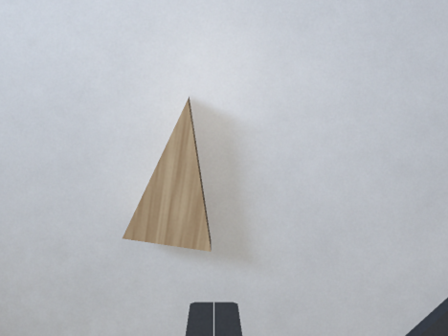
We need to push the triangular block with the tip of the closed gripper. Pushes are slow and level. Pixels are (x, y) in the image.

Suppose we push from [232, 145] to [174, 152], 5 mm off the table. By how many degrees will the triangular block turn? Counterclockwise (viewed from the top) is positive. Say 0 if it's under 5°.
26
